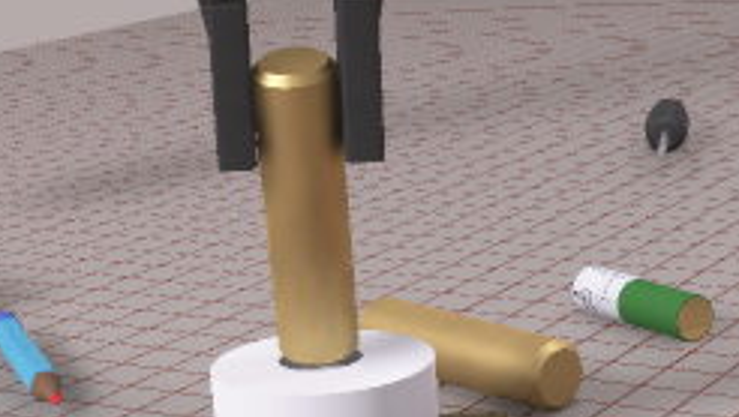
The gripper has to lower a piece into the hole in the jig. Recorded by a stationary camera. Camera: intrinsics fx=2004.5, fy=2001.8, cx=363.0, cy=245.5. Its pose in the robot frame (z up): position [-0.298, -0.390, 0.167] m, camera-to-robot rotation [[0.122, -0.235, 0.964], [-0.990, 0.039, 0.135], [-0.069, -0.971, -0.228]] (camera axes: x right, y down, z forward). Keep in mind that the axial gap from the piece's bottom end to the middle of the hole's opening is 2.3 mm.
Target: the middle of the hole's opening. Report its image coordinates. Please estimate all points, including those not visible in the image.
(320, 358)
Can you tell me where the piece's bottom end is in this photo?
(319, 349)
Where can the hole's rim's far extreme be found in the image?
(319, 346)
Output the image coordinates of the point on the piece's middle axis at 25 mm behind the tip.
(311, 260)
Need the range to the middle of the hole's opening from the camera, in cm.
48.6 cm
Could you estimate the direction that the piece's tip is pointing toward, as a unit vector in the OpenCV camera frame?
[0.07, 0.87, 0.49]
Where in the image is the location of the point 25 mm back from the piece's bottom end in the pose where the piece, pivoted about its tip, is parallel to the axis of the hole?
(311, 249)
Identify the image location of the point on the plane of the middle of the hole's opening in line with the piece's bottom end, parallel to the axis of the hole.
(320, 358)
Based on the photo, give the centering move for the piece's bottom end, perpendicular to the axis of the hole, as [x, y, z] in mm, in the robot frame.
[0.2, -0.1, 0.0]
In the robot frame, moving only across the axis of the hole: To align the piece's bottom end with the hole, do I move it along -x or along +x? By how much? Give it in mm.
Unclear from this view: probably between 1 mm -x and 9 mm +x. A closer look or another angle would help.
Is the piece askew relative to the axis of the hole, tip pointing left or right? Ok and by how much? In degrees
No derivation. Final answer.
1° right
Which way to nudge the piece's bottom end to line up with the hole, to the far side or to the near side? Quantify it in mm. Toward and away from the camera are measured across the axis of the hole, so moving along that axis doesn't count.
Can't tell exactly from this view: somewhere between 3 mm to the near side and 8 mm to the far side. A closer look or another angle would help.
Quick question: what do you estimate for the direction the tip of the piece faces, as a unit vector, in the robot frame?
[0.28, 0.03, -0.96]
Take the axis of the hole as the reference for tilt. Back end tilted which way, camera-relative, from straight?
Toward the camera.
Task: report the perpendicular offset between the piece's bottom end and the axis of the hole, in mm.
0
